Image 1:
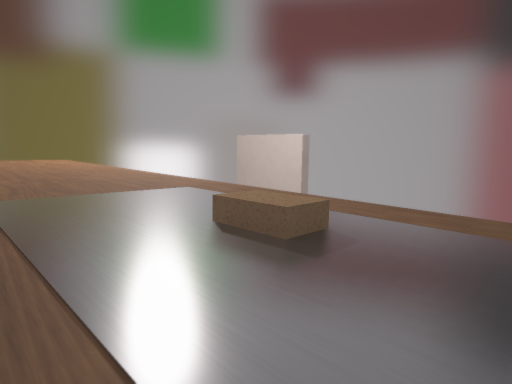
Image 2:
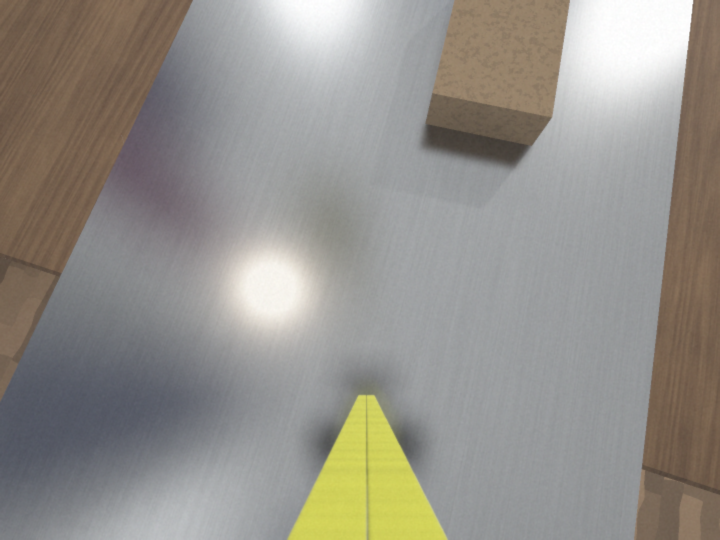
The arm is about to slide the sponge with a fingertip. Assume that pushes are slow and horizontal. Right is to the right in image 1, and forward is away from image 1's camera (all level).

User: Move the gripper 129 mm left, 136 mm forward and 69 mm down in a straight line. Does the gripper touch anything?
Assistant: Yes
